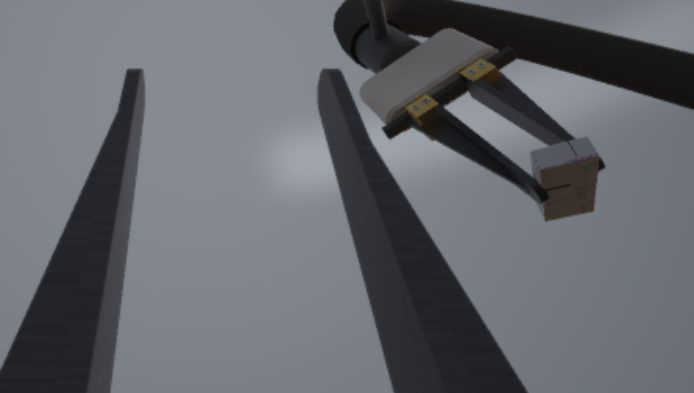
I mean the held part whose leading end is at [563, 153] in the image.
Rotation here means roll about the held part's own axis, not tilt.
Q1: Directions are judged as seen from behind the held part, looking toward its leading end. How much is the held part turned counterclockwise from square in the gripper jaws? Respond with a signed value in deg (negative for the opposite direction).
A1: 18.4
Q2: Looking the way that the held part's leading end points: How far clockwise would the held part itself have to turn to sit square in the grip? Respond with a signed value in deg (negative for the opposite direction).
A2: 18.4
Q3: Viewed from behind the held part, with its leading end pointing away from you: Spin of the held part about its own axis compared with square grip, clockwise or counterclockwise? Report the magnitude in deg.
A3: 18.4° counterclockwise
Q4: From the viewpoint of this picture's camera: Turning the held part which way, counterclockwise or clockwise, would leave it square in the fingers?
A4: counterclockwise
